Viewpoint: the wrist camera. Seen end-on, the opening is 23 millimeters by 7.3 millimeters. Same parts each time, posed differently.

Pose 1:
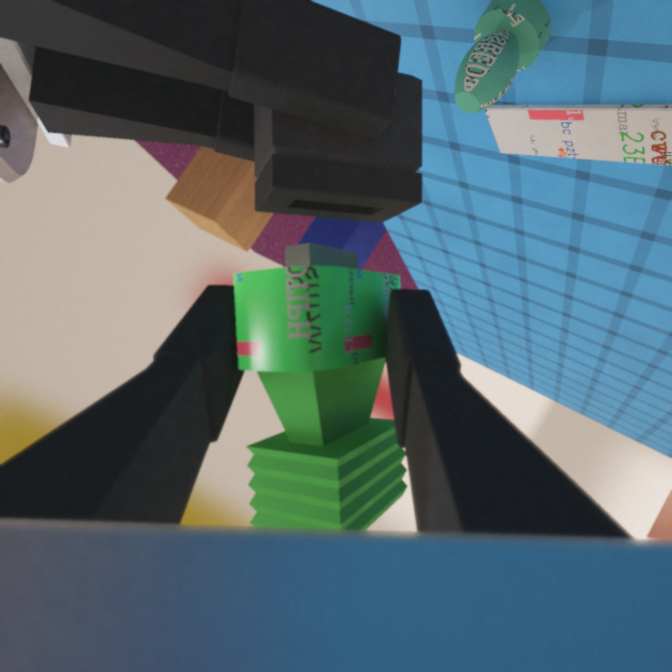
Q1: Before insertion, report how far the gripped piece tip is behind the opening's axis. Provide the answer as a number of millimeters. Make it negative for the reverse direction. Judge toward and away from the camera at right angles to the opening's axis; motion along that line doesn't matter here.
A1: -4
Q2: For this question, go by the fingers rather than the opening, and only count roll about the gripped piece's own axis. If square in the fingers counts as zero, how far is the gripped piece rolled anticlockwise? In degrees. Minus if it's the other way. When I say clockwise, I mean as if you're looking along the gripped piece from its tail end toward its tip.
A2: 29.9
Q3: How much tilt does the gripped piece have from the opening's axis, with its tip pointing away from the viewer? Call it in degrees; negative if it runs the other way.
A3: -1.6
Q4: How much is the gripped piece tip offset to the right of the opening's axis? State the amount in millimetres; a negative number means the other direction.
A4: -3

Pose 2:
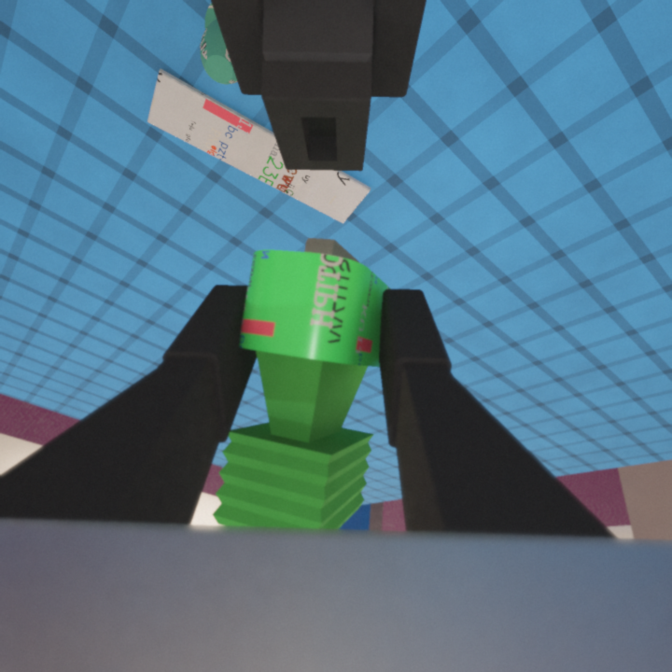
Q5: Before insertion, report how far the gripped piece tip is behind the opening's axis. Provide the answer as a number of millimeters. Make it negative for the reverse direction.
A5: 6
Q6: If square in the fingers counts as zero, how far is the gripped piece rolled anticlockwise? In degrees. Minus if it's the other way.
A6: 17.7
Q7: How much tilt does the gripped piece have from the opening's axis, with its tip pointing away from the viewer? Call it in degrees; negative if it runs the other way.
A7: 1.7
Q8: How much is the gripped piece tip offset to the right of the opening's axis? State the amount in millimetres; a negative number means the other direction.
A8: 4

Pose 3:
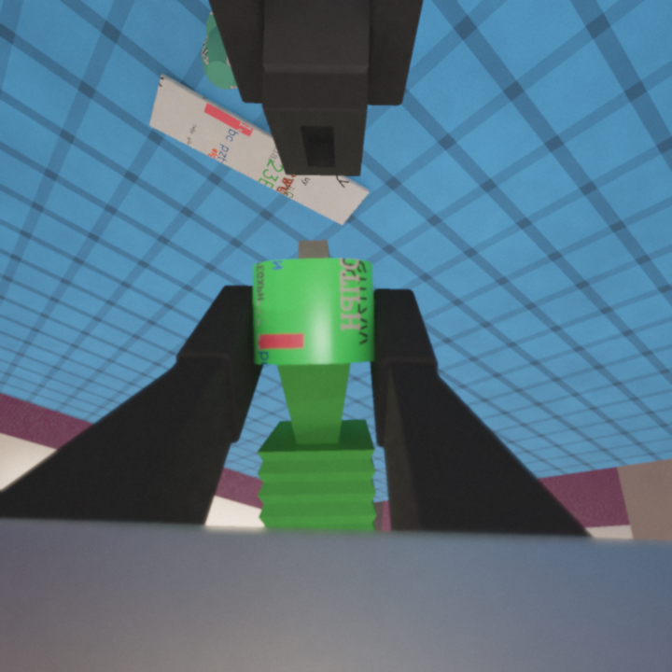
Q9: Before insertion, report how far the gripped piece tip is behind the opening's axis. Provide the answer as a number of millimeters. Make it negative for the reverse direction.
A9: 2
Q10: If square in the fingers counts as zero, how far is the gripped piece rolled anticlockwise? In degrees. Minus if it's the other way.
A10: -0.3
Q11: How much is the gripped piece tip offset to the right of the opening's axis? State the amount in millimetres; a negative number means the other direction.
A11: 0

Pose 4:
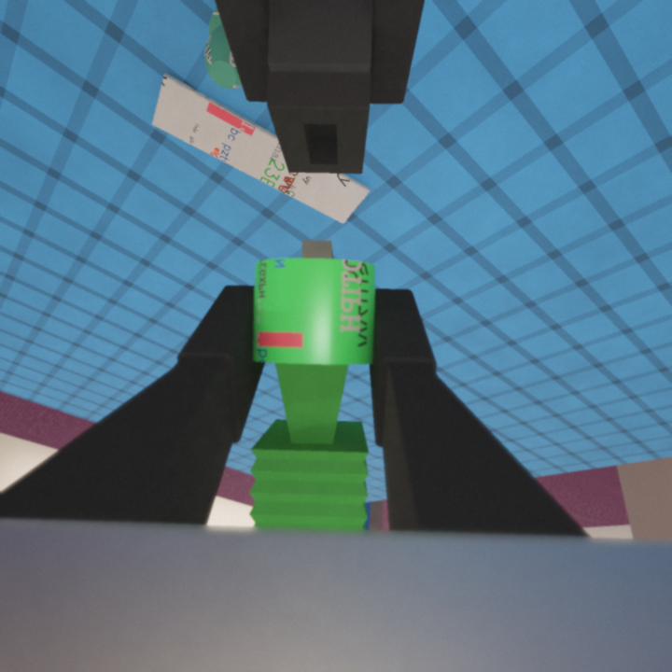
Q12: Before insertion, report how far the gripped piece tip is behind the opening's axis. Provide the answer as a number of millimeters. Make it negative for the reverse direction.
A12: 0
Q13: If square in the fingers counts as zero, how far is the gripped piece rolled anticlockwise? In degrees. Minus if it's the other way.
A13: 0.0
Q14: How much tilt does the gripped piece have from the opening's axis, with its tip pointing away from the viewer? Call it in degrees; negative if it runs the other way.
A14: 0.0
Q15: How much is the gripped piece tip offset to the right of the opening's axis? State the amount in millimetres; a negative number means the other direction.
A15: 0

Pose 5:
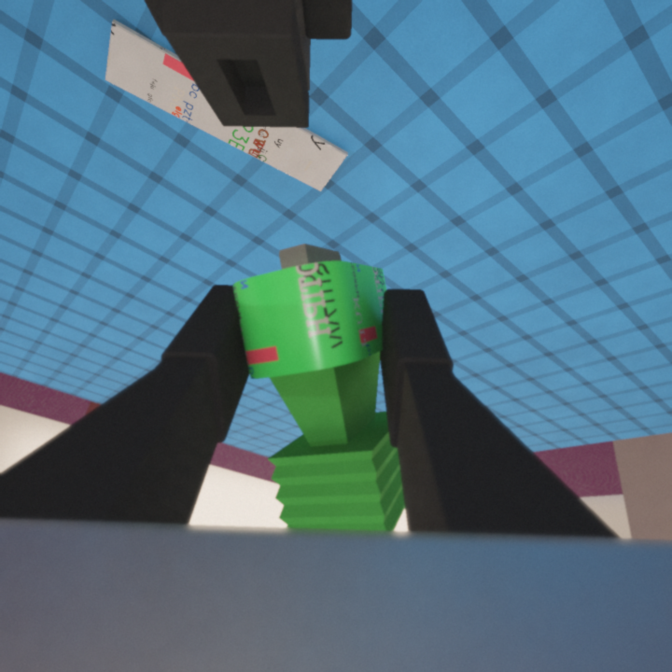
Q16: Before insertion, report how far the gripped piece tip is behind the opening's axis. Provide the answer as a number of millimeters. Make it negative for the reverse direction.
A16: 15
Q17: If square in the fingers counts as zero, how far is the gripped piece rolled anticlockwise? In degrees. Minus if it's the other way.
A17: 20.0
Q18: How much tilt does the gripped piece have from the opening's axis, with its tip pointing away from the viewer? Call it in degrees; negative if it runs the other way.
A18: 3.1
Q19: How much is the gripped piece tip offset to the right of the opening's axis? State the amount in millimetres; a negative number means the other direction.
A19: 14

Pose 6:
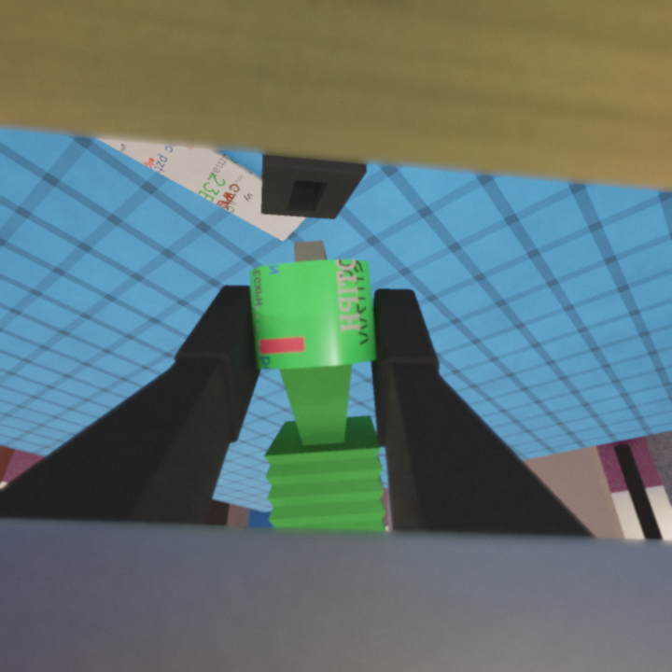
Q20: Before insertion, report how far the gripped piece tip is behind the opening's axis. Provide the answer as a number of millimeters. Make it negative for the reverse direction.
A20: 1
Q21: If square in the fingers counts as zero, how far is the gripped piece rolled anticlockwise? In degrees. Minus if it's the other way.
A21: -0.1
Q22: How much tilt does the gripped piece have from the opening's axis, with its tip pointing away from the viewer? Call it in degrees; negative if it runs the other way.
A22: -0.9
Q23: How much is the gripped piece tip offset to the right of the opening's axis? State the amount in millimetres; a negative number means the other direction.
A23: 2

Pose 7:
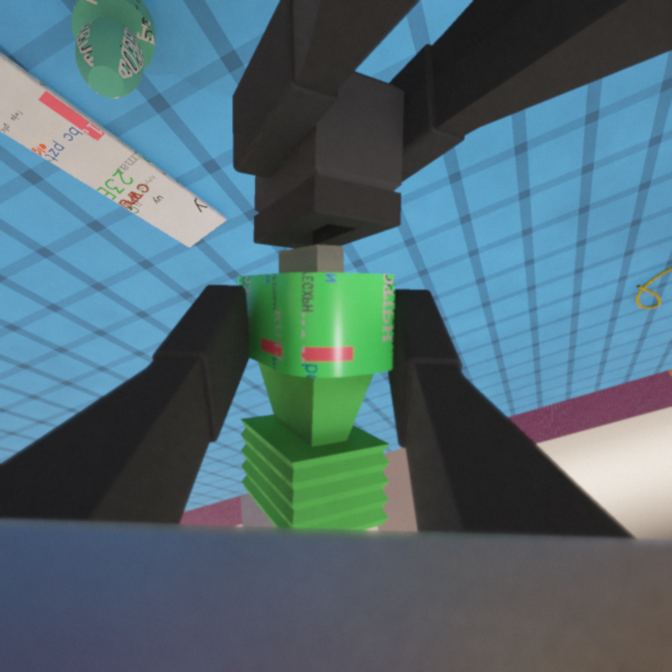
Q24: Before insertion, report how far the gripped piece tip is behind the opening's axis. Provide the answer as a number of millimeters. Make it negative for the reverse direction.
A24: -1
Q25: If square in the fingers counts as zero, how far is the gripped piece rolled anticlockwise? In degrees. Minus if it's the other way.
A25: -29.8
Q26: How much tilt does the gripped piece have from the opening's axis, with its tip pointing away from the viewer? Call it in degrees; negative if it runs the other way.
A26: -6.5
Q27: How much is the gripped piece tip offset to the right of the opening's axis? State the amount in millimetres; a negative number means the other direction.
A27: -3

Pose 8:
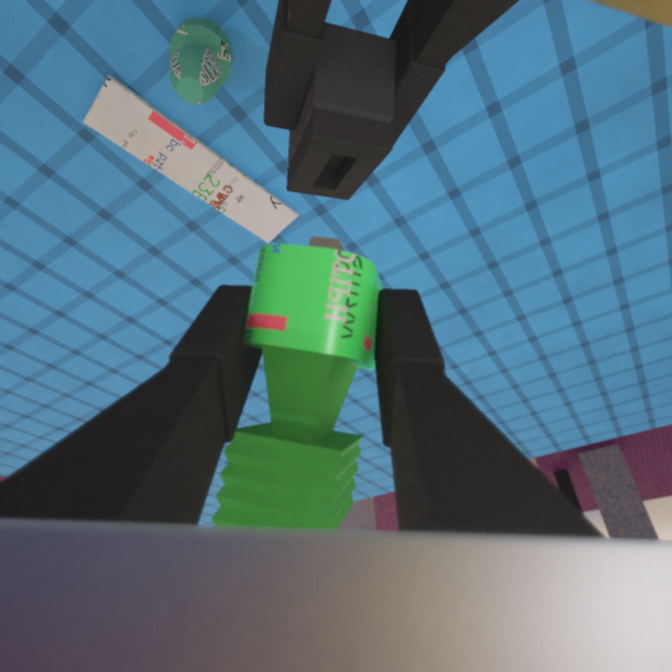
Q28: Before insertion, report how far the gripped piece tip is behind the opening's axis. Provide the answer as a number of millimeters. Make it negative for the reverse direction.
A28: -17
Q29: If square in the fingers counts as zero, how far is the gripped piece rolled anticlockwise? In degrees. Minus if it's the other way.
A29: 9.6
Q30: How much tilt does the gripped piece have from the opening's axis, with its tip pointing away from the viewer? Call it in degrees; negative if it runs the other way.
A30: 1.4
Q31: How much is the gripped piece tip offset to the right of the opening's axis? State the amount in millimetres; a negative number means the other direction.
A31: 1
